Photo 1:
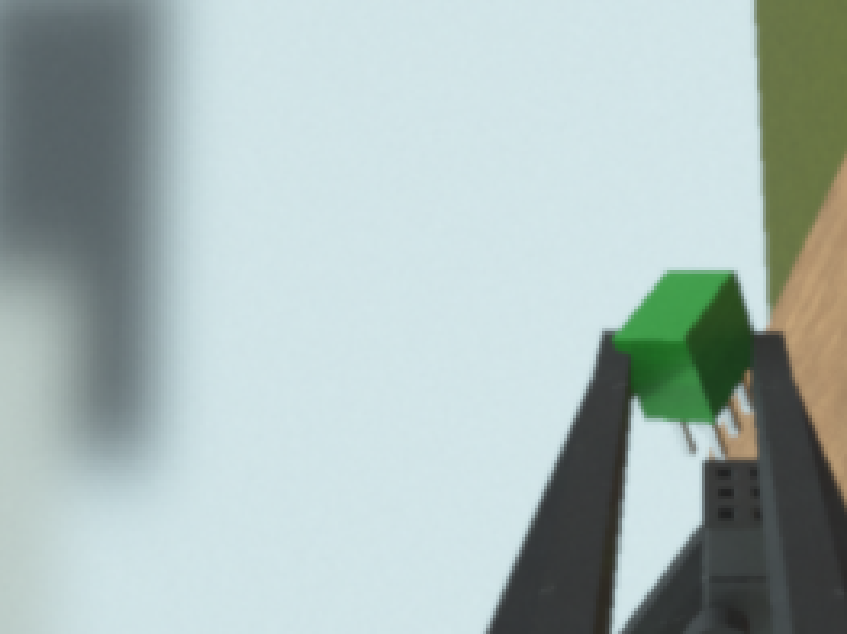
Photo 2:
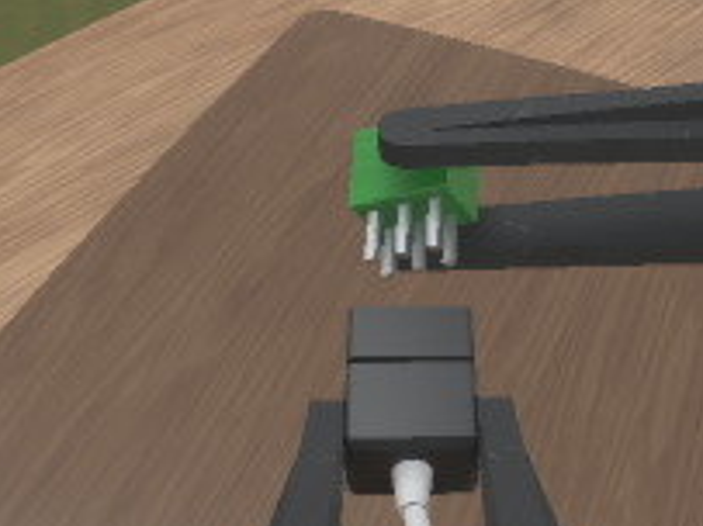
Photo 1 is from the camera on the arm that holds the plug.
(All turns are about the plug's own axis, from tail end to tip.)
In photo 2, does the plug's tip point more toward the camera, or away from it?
Toward
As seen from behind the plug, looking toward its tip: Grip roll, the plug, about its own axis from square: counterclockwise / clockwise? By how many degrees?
26° clockwise
